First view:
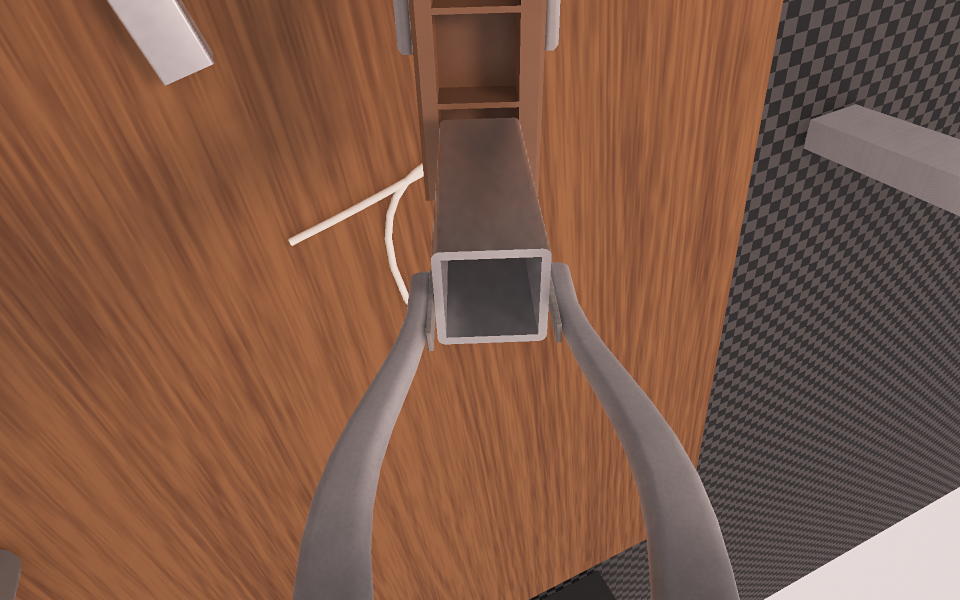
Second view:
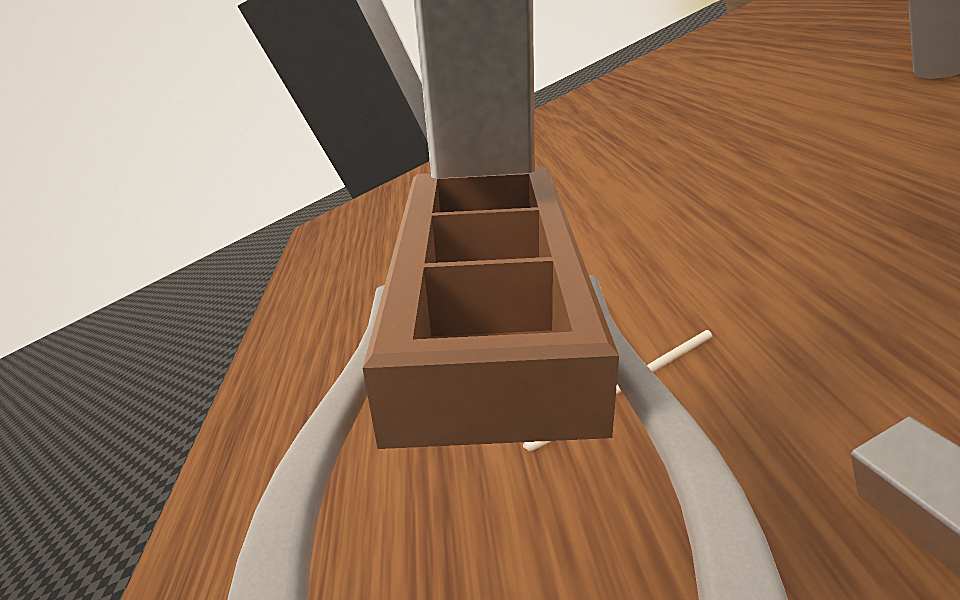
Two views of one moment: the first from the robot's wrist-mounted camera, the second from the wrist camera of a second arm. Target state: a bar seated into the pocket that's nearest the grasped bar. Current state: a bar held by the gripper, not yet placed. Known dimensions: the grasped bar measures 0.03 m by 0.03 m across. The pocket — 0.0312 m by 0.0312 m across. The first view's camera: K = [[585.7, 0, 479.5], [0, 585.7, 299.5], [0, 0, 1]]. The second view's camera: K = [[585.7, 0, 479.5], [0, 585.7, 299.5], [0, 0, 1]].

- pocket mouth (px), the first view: [479, 147]
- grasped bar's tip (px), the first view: [480, 157]
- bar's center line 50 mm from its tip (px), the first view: [485, 220]
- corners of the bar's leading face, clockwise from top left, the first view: [439, 120], [519, 117], [518, 191], [443, 193]
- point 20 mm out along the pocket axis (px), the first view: [480, 168]
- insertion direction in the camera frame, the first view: [-0.03, -0.60, 0.80]
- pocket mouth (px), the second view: [484, 192]
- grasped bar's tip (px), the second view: [482, 160]
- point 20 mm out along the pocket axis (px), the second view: [480, 128]
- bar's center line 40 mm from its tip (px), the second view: [474, 16]
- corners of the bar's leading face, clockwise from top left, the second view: [436, 149], [526, 144], [535, 172], [430, 178]
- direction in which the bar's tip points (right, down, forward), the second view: [0.06, 0.86, 0.50]
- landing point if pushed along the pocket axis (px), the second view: [483, 192]
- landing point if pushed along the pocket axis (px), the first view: [479, 146]

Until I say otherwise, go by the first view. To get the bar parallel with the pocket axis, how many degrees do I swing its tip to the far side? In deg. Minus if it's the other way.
0.0

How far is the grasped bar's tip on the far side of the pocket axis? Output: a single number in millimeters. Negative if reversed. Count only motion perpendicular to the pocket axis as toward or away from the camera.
0

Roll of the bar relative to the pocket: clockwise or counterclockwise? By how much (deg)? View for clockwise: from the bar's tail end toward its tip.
0.0°

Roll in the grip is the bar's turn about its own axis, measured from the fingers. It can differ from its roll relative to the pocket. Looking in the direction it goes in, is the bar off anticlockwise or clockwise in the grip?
clockwise

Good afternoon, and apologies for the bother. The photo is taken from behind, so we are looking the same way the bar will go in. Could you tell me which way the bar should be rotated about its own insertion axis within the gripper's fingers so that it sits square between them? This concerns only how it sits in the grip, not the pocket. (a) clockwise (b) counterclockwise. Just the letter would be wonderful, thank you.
b

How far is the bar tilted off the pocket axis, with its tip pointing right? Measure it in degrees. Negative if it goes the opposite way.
-0.4

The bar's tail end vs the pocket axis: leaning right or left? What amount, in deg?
right, 0.4°
